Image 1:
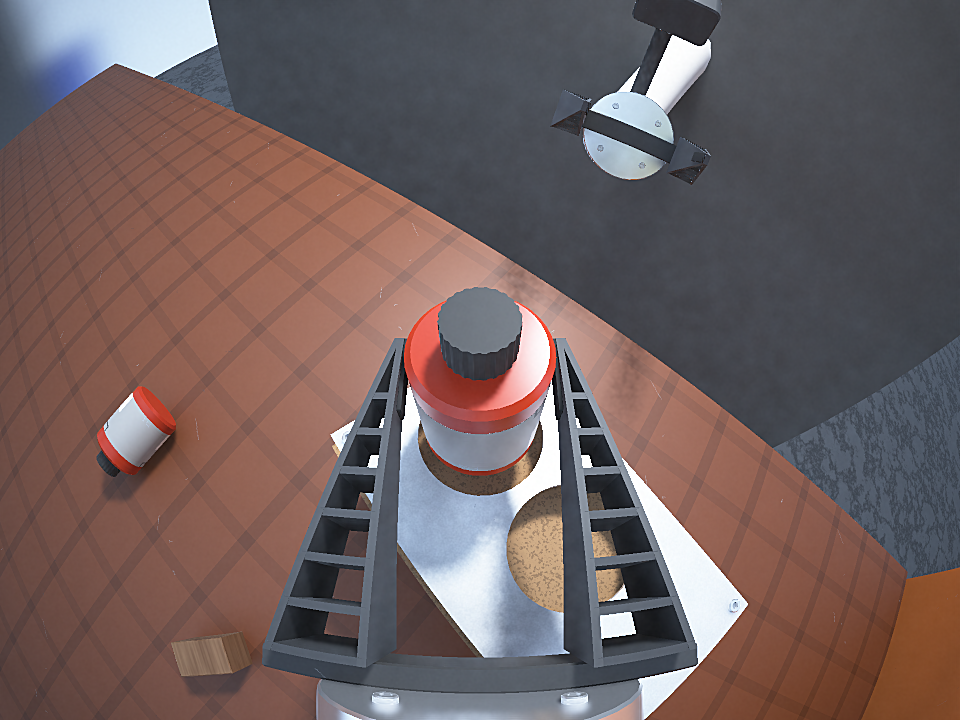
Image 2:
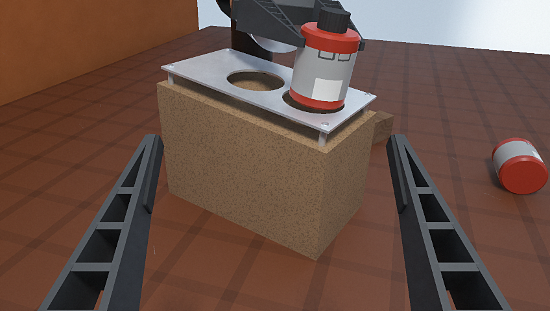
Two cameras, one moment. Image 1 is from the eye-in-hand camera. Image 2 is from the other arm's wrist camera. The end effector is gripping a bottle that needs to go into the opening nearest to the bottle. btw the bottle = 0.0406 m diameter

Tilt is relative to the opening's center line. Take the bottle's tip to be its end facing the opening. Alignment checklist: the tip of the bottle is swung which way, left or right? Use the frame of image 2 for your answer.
left
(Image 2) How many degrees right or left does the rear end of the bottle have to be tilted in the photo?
2° left.
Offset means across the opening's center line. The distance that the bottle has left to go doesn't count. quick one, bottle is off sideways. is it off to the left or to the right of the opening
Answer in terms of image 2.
to the right
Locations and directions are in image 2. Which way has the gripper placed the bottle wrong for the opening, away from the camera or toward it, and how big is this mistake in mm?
Toward the camera, 2.6 mm.
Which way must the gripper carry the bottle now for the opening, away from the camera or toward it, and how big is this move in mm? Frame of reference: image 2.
Away from the camera, 2.6 mm.
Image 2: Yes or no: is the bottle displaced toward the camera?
Yes
